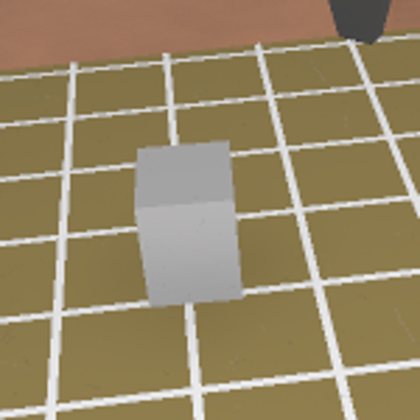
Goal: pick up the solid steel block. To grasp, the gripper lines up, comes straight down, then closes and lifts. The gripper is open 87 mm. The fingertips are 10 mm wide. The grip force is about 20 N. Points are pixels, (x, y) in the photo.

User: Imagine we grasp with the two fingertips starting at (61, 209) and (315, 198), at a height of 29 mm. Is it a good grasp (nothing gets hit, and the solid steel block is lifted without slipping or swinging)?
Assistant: Yes.
